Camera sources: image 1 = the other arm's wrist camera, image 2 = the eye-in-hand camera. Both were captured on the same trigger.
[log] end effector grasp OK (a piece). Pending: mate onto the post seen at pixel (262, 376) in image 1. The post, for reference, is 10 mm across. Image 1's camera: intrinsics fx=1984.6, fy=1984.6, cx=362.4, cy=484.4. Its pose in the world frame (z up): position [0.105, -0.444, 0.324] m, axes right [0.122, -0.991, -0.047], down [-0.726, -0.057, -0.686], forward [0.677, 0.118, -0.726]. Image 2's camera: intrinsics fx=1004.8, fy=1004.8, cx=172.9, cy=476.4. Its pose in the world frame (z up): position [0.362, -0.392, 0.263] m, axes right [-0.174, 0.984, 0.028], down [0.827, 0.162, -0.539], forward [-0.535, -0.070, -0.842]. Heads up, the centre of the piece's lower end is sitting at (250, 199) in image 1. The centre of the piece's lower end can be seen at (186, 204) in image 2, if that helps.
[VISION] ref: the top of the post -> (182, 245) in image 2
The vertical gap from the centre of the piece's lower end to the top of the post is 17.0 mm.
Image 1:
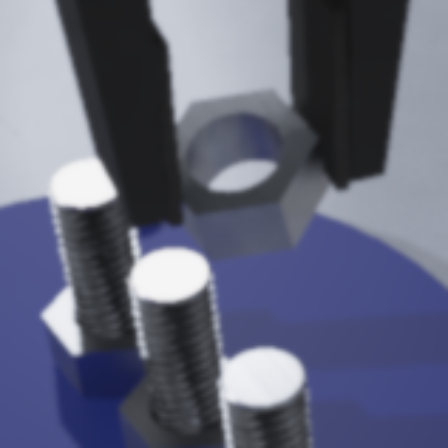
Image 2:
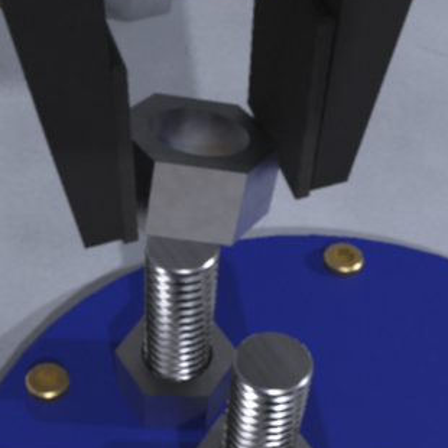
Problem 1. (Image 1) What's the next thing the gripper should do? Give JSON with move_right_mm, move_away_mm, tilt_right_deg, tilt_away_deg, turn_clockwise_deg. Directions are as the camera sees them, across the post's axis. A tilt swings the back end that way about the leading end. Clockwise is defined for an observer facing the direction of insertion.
{"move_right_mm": -0.9, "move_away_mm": -11.0, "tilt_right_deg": 8, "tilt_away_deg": 13, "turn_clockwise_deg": 0}
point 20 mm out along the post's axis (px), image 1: (246, 241)
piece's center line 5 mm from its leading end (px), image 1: (241, 171)
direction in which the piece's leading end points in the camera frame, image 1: [0.16, 0.49, 0.86]
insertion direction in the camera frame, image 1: [0.05, 0.69, 0.73]
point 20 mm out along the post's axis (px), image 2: (188, 116)
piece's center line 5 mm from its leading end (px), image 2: (193, 162)
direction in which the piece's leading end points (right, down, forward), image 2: [-0.15, 0.71, 0.69]
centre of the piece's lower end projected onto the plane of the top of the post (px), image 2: (180, 308)
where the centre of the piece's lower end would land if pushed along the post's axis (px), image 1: (262, 312)
